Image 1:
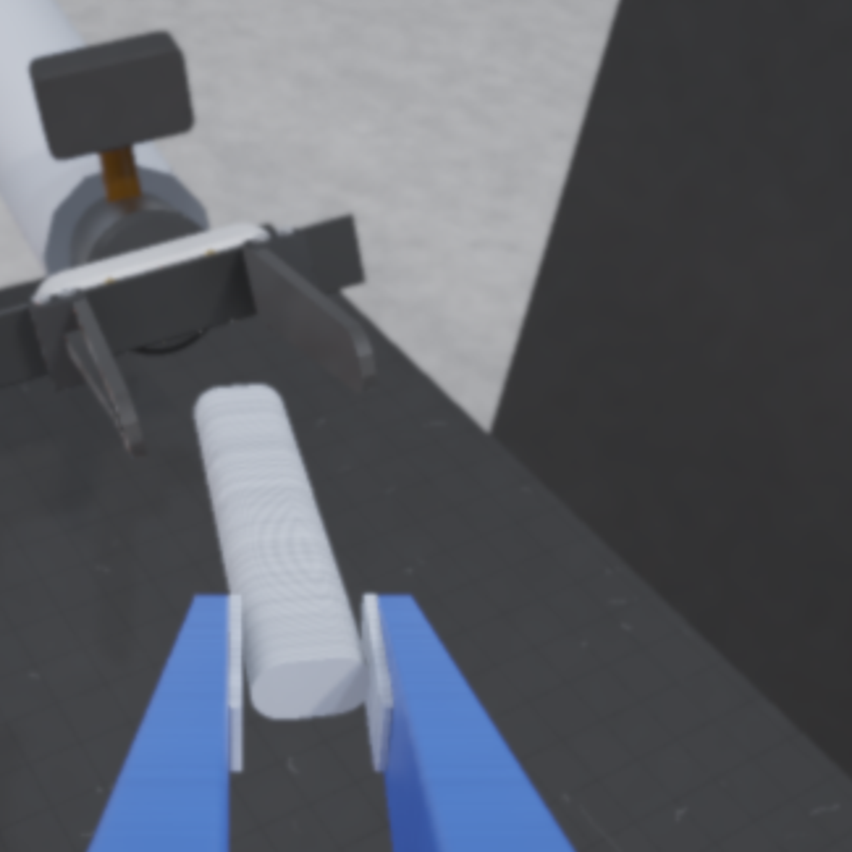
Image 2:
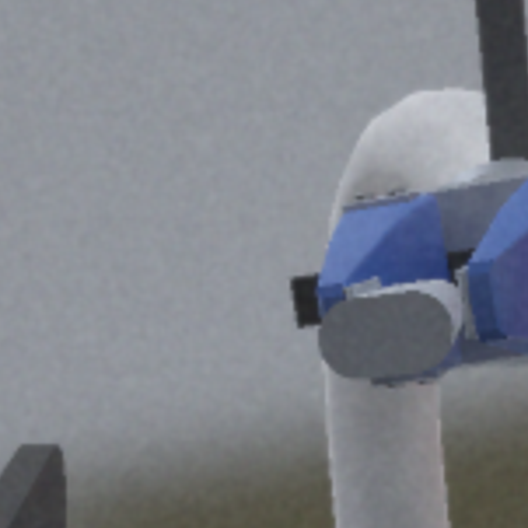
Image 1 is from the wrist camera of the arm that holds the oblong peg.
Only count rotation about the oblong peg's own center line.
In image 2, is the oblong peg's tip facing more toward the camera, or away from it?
toward
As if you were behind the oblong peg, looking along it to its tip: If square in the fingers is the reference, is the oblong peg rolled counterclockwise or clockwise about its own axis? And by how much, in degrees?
counterclockwise, 1 degree
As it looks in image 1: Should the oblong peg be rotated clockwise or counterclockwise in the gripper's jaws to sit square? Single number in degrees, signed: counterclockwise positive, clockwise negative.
-1
